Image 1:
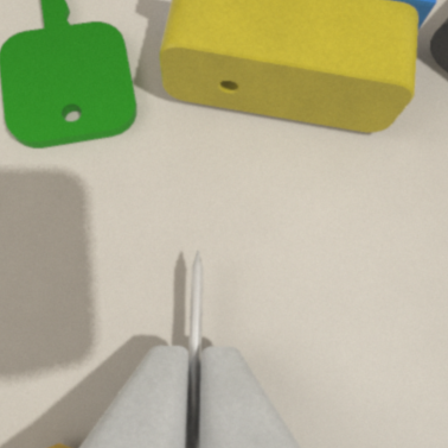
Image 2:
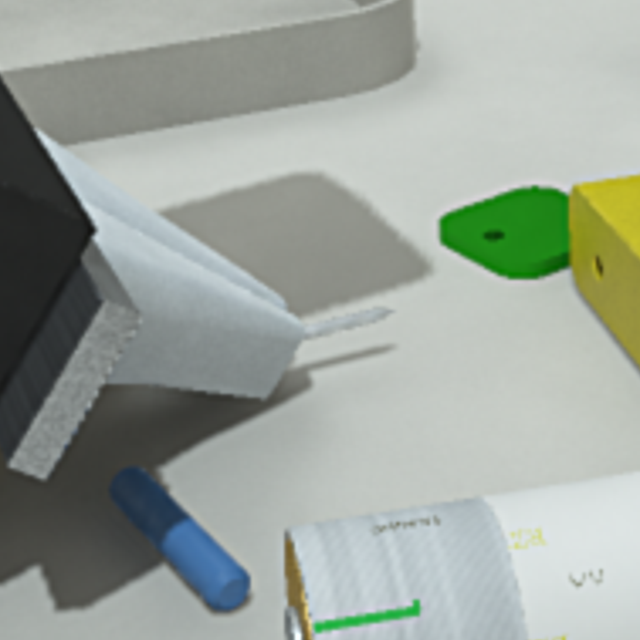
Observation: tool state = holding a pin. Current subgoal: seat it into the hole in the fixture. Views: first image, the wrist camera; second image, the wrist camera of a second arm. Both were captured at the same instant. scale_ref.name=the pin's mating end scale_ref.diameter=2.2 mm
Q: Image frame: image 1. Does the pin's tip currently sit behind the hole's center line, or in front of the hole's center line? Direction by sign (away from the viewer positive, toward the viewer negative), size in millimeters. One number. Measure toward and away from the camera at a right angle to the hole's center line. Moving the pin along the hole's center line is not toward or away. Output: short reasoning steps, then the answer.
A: Image 1: tip at (198,250), hole at (229,87)
Image 2: tip at (395,310), hole at (597,267)
Let g be the gap along the axis, d the offset away from image 1's camera, and s the offset to the right in image 1
s ≈ -0.3 mm
In image 1 it looks 29.2 mm out along the axis: 0.85 g + 0.53 d = 29.2
In image 2 it looks 1.6 mm across the axis (down is positive): 0.87 d + 0.49 s = 1.6
Solving: g = 33.1 mm, d = 2.0 mm
Answer: 2.0
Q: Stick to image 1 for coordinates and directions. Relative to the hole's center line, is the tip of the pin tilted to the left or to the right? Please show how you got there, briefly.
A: Tip at (198,250)
30 mm back along its center line: (192,428)
If it were straight, that would be at (166,426)
The difference has a component of 26.2 px to the right
At about 6.07 px/mm, that's 26.2 / 6.07 = 4.3 mm
Its rear end leans asin(4.3 / 30) = 8° that way, so its tip points to the left
Answer: left
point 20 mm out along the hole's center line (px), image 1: (212,179)
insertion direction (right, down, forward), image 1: [0.16, -0.94, 0.30]
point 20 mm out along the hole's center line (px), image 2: (477,287)
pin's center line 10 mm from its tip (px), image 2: (336,325)
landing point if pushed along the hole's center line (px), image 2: (597,277)
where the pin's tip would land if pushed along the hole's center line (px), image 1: (226,92)
